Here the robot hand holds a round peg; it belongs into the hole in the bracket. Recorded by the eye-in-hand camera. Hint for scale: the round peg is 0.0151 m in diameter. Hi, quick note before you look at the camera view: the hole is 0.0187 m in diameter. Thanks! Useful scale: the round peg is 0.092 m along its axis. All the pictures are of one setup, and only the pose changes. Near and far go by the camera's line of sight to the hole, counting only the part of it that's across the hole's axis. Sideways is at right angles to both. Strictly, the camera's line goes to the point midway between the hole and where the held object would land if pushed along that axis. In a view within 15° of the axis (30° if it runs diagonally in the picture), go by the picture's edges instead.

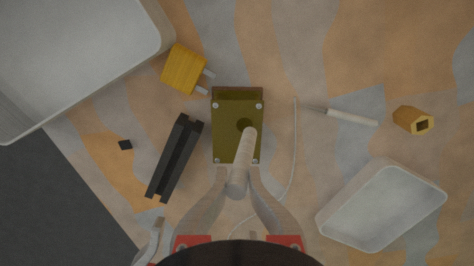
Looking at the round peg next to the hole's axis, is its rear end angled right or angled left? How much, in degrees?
Left, 9.4 deg
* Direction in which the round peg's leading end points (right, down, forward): [0.17, -0.45, 0.88]

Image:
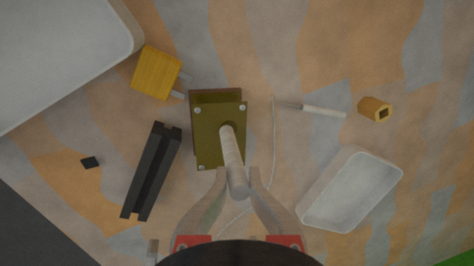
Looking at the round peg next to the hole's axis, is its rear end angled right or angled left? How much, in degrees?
Left, 3.6 deg
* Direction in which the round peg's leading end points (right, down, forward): [-0.15, -0.48, 0.87]

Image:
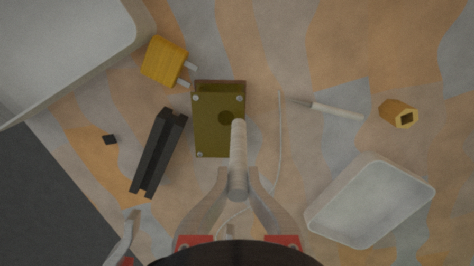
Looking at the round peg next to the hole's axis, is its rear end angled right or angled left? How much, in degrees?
Left, 0.3 deg
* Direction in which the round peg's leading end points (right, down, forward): [0.01, -0.59, 0.81]

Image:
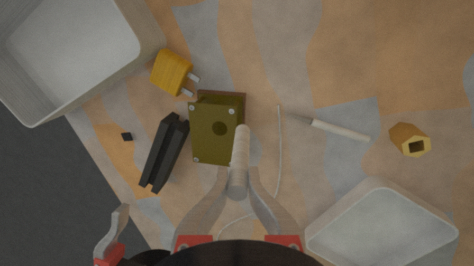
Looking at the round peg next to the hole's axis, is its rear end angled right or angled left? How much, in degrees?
Right, 7.9 deg
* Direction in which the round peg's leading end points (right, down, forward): [0.07, -0.49, 0.87]

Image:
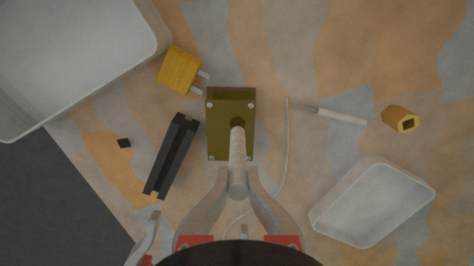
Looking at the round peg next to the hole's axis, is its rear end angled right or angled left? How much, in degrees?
0.0 deg
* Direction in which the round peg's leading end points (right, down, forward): [0.00, -0.46, 0.89]

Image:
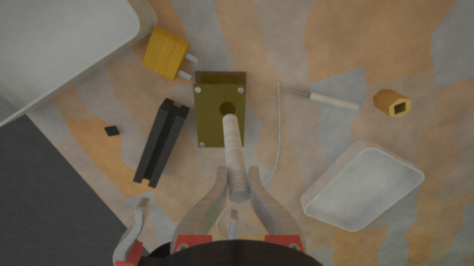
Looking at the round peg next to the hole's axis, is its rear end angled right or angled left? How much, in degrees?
Right, 4.8 deg
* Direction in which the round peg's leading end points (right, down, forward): [-0.10, -0.65, 0.76]

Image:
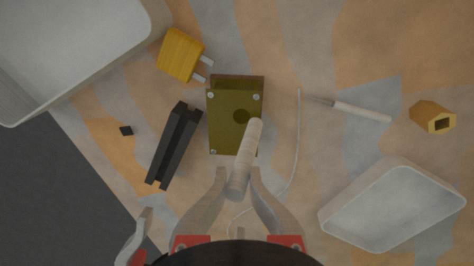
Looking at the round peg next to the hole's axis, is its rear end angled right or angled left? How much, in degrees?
Left, 8.3 deg
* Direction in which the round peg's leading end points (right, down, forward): [0.23, -0.59, 0.77]

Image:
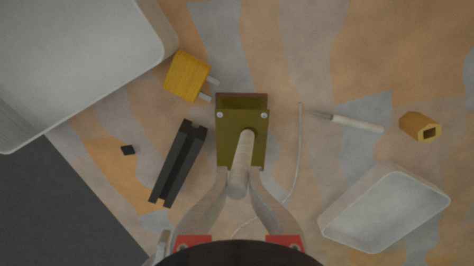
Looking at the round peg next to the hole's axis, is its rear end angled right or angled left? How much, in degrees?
Left, 7.0 deg
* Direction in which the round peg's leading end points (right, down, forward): [0.13, -0.41, 0.90]
